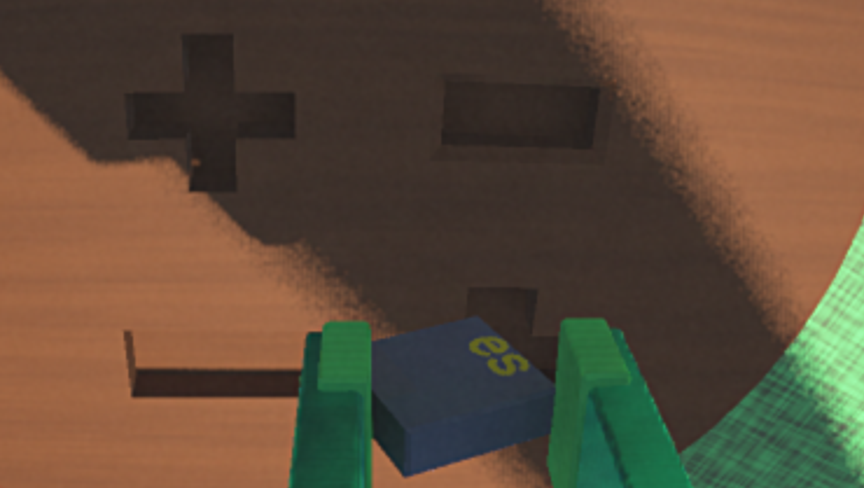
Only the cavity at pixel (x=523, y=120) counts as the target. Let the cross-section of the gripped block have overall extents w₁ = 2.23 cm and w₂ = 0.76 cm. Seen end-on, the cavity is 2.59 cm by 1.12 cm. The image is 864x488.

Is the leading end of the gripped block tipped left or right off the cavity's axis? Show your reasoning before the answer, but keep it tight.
Leading end at (407, 353)
20 mm back along its center line: (475, 425)
If it were straight, that would be at (420, 441)
The difference has a component of 56.2 px right
At about 7.7 px/mm, that's 56.2 / 7.7 = 7.3 mm
Its rear end leans asin(7.3 / 20) = 21° that way, so its leading end points left
Answer: left
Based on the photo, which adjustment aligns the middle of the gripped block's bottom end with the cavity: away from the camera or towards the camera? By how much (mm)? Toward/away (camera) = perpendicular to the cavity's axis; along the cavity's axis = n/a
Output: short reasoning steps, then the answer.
Leading end at (407, 353), cavity at (523, 120)
Gap along the axis ≈ 29.8 mm
Pushed straight in, it lands at (392, 253)
Its miss has a component of 89.7 px away from the camera
Scale that way ≈ 5.38 px/mm
Offset = 89.7 / 5.38 = 16.7 mm
Answer: towards, 16.7 mm
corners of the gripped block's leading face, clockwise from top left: (340, 349), (471, 318), (469, 355), (341, 388)
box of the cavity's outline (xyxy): [442, 85, 603, 154]
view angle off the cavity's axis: 24°
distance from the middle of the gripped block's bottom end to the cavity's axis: 32.1 mm
